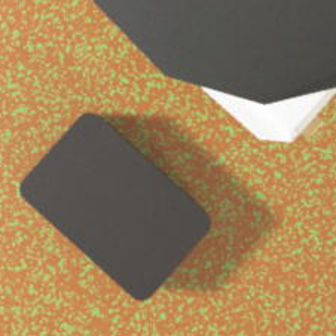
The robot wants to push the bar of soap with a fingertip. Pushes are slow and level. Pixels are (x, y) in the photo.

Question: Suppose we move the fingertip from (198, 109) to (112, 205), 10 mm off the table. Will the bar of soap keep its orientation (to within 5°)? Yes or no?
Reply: Yes
